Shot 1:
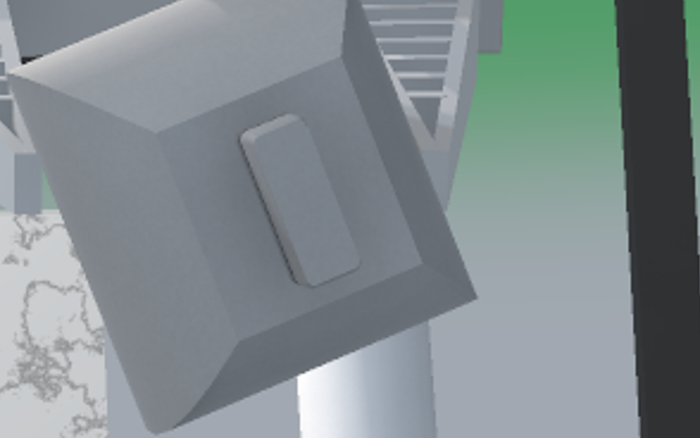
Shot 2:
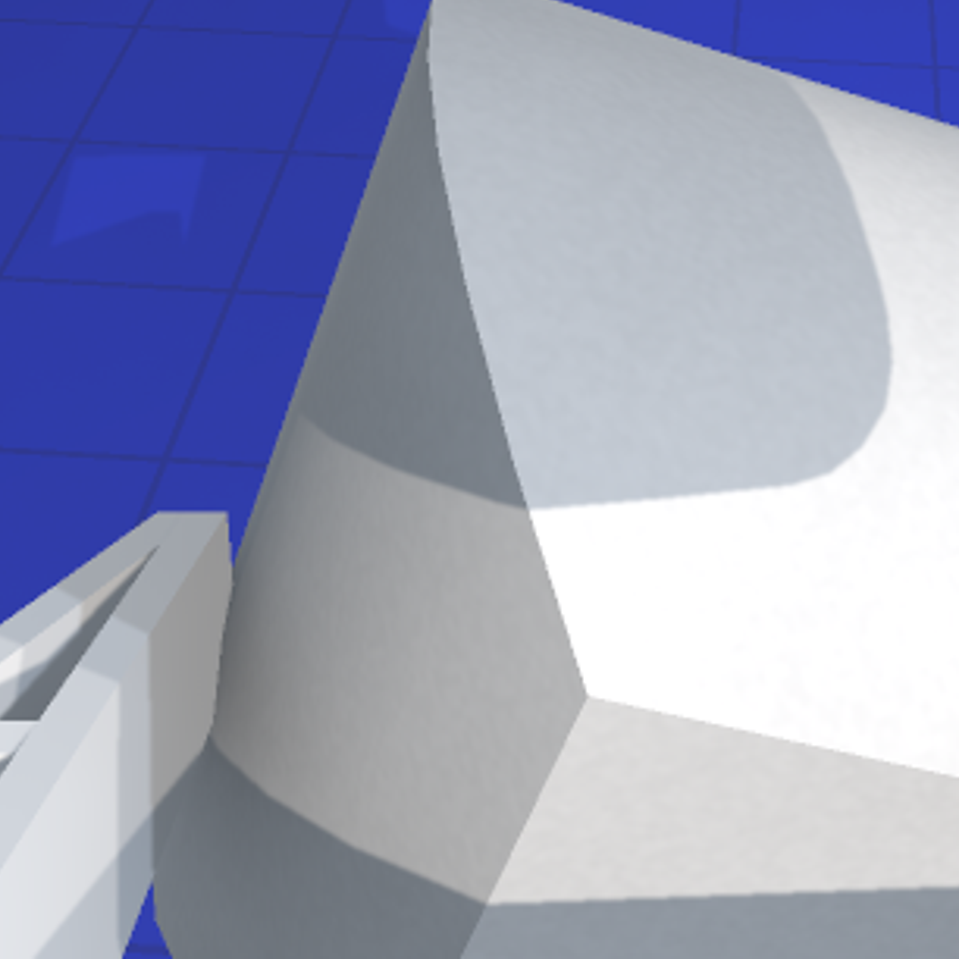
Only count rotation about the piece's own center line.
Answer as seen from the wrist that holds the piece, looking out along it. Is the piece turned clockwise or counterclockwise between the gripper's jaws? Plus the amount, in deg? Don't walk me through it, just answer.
clockwise, 22°

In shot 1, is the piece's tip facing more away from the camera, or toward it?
toward
